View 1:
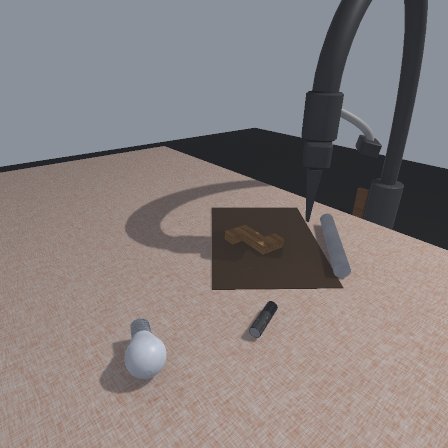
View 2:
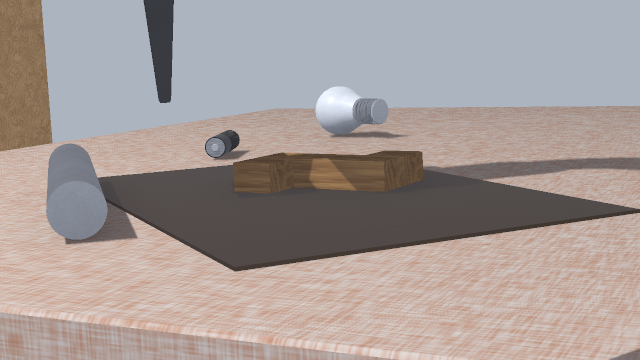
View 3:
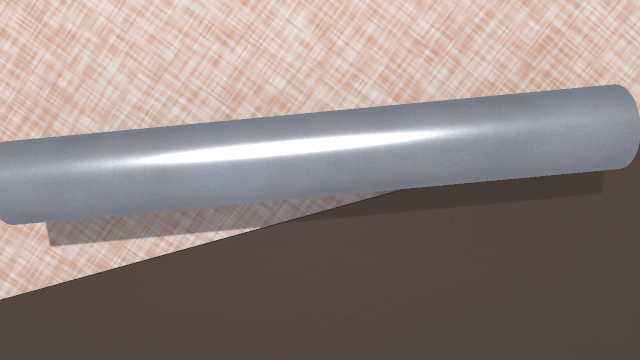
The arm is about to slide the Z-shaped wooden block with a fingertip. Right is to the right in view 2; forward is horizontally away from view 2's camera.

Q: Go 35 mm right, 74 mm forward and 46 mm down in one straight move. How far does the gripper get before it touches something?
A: All the way
